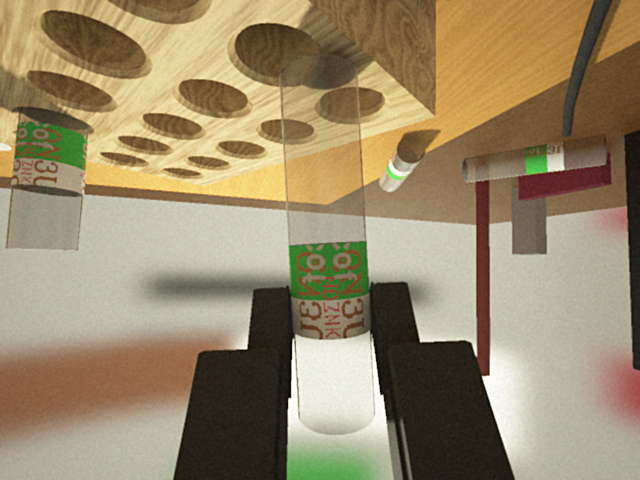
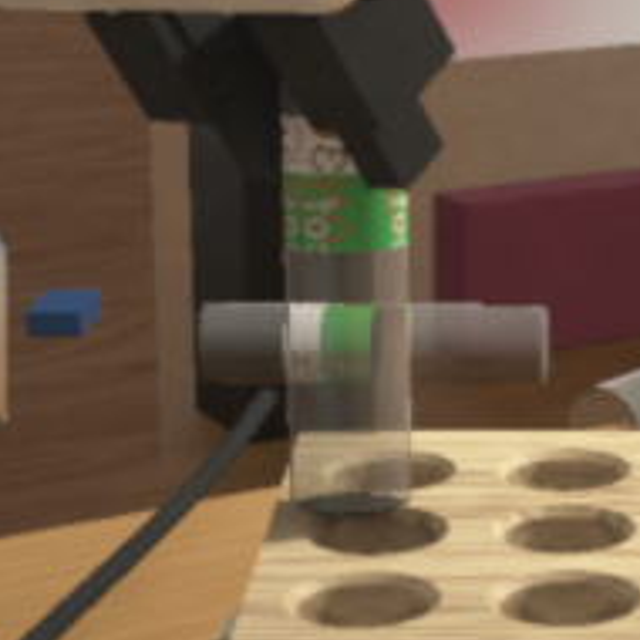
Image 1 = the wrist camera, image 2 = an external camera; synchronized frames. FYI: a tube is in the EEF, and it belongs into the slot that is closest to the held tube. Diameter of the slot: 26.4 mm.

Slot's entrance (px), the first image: x=277, y=60
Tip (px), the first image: x=318, y=74
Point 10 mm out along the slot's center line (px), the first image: x=276, y=90
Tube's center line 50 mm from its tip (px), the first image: x=326, y=226
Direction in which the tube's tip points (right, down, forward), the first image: [-0.05, -1.00, -0.01]
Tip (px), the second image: x=351, y=504
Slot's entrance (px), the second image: x=376, y=529
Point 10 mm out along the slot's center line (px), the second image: x=376, y=483
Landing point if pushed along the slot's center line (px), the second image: x=351, y=510
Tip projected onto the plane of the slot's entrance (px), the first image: x=318, y=70
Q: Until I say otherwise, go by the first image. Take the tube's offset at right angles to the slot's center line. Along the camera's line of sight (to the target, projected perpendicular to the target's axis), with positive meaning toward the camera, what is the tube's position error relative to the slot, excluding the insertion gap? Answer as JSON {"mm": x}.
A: {"mm": -3.6}
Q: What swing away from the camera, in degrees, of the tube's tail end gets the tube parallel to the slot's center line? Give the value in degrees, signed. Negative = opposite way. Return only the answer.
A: -4
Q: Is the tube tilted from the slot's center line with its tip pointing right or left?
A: Left
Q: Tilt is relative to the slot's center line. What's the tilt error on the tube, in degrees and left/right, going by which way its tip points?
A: 5° left
